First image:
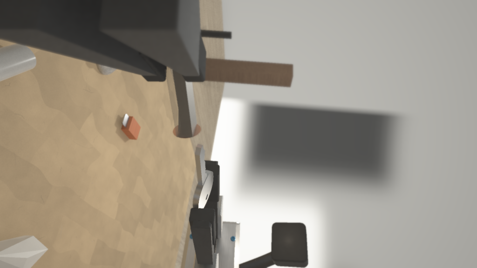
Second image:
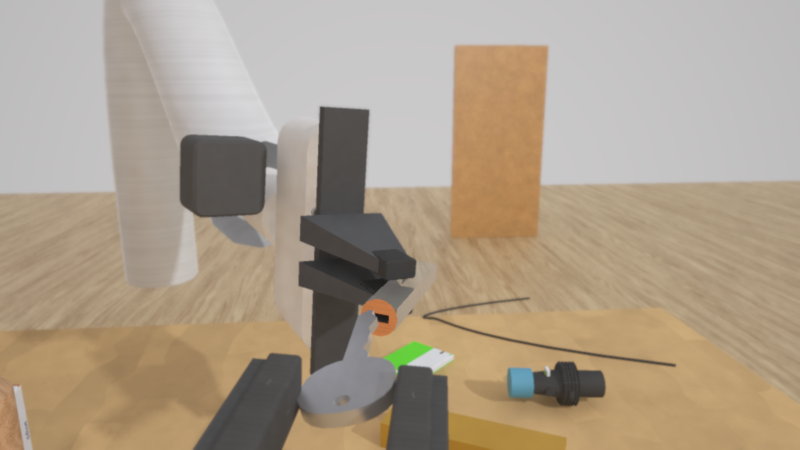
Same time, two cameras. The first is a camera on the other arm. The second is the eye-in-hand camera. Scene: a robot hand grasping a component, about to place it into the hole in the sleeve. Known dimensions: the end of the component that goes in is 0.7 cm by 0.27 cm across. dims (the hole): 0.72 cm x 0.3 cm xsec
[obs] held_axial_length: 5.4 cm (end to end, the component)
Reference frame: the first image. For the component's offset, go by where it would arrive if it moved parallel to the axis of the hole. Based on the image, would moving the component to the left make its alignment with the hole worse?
No

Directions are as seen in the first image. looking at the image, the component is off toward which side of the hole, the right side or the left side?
the right side

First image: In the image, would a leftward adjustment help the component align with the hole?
Yes

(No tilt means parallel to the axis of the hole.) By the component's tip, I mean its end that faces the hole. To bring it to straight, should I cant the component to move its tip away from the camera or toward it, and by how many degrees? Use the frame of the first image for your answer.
Tip away from the camera, 13°

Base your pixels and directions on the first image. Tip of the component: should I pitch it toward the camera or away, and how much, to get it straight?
Away, 13°

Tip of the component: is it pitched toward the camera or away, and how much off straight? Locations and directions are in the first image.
Toward, 13°
